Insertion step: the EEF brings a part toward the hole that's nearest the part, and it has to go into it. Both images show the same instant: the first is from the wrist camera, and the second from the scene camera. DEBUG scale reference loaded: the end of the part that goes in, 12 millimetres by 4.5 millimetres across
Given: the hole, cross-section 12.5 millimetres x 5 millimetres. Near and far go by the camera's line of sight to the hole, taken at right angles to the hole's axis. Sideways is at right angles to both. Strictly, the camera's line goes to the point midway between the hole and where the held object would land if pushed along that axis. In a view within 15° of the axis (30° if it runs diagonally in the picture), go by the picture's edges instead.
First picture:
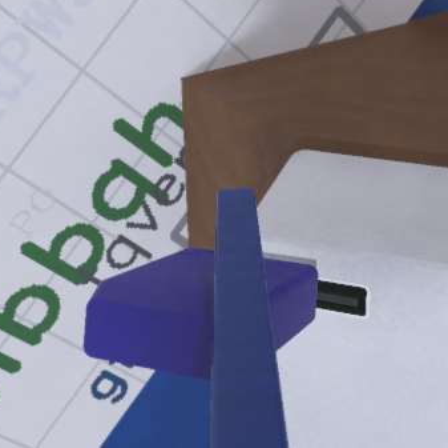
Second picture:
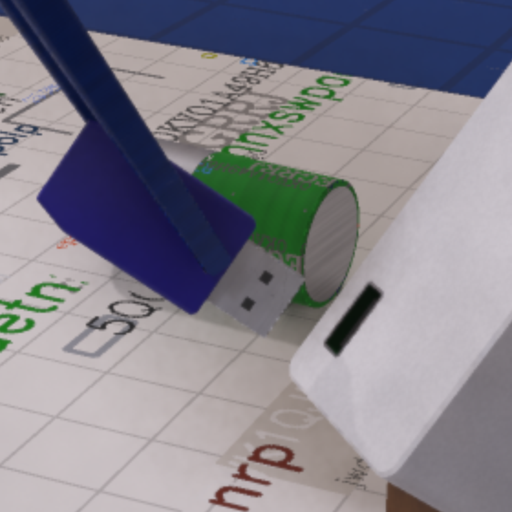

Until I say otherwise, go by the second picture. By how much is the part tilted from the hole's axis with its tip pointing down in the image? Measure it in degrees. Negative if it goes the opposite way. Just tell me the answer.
1
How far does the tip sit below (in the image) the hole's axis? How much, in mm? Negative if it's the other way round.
4.5
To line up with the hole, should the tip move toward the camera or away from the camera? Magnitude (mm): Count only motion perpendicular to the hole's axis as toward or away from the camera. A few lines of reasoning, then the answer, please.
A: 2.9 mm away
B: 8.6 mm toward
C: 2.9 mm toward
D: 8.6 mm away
The second picture: tip at (283,307), hole at (353,319)
The first picture: tip at (275,269), hole at (325,295)
Let g be the gap along the axis, d the offset away from the second picture's camera, and s the offset downward in the second picture
s ≈ 4.5 mm
In the second picture it looks 10.9 mm out along the axis: 0.82 g + 0.58 d - 0.01 s = 10.9
In the first picture it looks -0.2 mm out along the axis: 0.59 g - 0.72 d + 0.37 s = -0.2
Solving: g = 7.3 mm, d = 8.6 mm
Answer: B
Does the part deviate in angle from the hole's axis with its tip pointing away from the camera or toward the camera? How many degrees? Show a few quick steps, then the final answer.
If it were straight, the part would be seen about 57° from end-on
It's seen about 78° from end-on
Its tail end leans 78 - 57 = 21° away from the camera, so its tip points toward the camera
Answer: 21° toward
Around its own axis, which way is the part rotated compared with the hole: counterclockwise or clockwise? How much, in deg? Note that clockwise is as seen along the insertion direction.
2° counterclockwise
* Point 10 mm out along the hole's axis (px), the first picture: (307,333)
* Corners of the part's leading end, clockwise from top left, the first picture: (236,247), (317,259), (314,291), (234,278)
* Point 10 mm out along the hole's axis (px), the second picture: (311,291)
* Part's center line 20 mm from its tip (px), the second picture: (183,240)
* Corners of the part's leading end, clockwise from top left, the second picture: (302,275), (306,280), (264,339), (261,333)
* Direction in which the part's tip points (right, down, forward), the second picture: [0.79, 0.53, 0.30]
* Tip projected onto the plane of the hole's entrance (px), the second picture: (314,326)
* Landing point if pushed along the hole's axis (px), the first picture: (289,243)
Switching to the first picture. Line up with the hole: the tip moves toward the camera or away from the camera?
Away
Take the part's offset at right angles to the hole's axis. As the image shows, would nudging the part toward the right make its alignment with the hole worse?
No
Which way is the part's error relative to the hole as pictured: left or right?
Left
